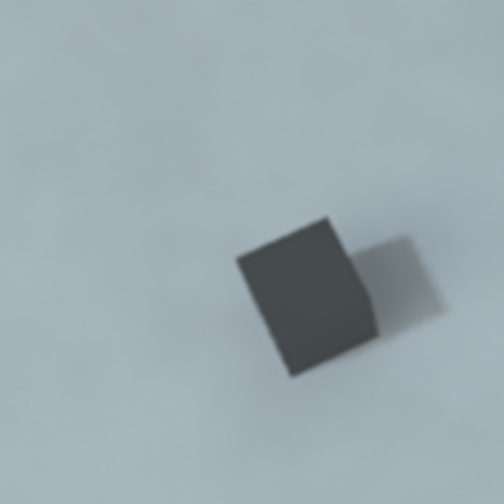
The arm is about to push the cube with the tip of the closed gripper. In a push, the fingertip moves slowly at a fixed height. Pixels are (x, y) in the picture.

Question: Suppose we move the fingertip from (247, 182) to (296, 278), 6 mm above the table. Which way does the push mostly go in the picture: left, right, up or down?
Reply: down

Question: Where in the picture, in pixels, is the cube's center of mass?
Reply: (308, 298)

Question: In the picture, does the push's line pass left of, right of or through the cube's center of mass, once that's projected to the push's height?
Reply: Through it

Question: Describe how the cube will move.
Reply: It slides along with almost no turn.
